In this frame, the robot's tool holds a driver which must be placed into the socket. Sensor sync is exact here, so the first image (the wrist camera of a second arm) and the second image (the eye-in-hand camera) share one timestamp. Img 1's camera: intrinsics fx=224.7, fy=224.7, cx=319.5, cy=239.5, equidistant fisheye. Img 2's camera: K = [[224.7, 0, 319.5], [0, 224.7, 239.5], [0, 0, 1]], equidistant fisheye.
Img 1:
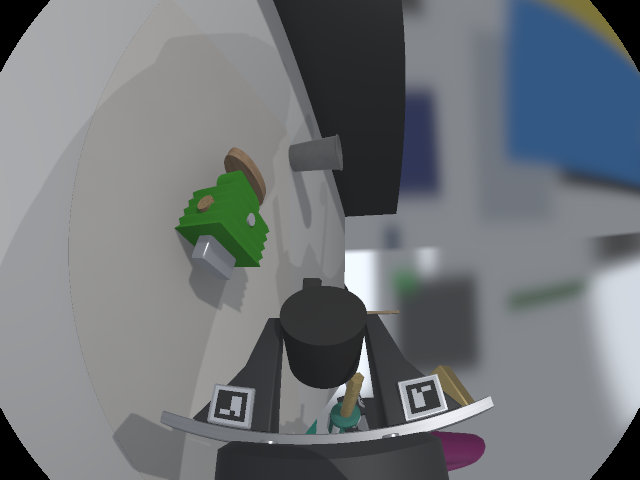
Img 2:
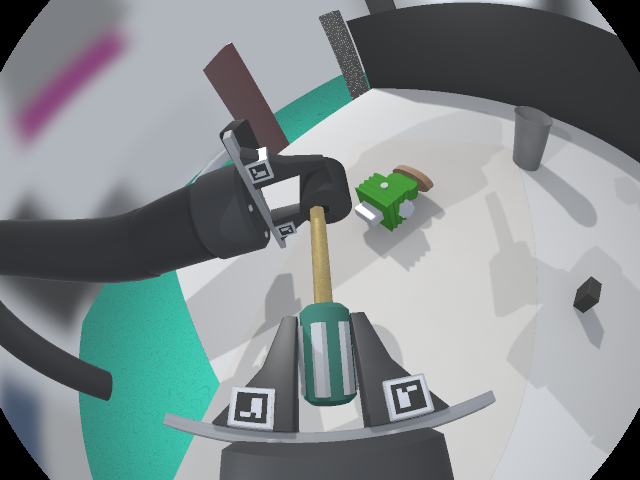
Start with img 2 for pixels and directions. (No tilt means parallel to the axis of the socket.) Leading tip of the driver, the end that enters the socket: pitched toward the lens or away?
Toward the lens
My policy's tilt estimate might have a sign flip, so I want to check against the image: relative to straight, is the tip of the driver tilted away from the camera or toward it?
The tip is tilted toward the camera.
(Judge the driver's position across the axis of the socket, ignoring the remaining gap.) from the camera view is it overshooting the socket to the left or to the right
to the left
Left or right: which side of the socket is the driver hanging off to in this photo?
left
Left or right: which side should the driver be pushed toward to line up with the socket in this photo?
right
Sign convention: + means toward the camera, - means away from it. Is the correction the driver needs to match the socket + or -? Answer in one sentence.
The correction is -.
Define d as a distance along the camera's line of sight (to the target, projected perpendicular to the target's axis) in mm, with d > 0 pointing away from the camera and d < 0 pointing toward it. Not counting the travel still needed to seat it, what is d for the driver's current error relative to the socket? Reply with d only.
-21
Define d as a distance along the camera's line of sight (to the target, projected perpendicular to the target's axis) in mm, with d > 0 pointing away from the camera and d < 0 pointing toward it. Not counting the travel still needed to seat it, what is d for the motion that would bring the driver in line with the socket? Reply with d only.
21
